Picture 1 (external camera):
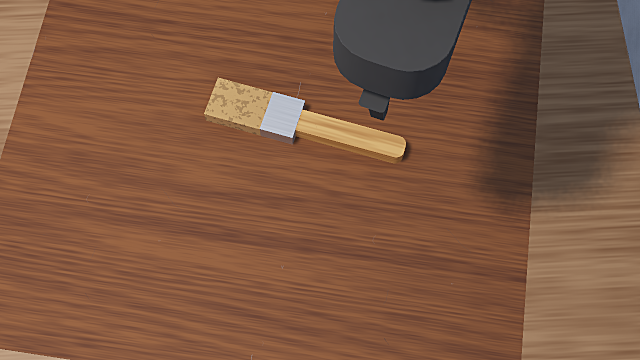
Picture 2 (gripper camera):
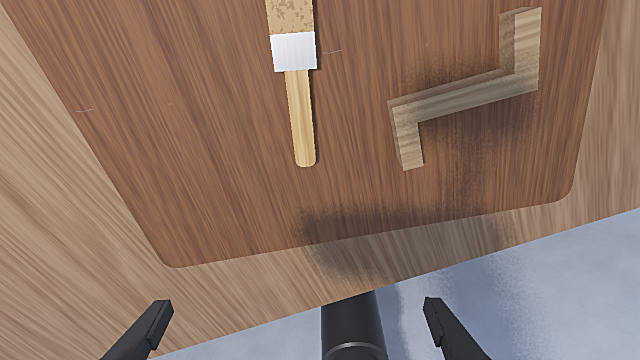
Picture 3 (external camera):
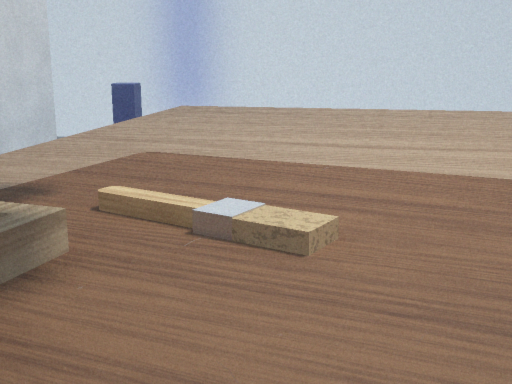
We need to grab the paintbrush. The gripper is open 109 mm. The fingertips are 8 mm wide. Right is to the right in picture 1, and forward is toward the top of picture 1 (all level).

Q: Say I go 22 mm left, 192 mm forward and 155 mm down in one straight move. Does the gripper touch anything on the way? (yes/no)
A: no
